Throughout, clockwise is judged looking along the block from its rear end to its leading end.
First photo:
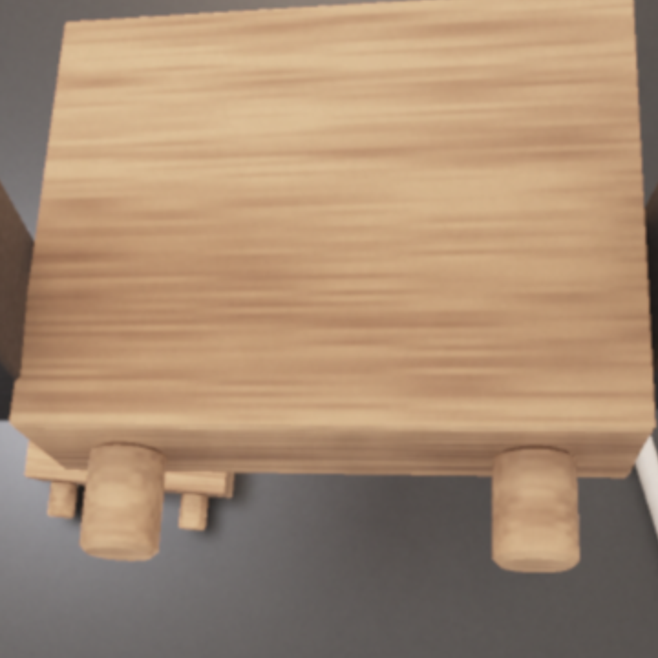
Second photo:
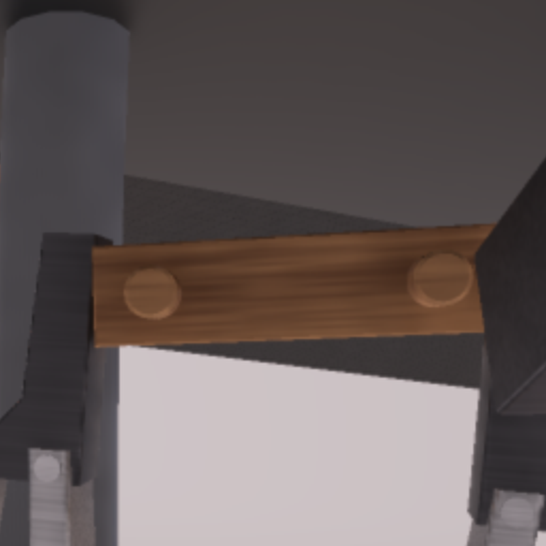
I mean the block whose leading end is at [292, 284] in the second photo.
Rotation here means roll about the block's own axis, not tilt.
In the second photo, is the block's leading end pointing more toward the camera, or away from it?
toward
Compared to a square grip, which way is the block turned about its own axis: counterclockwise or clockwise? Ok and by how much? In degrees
6° clockwise
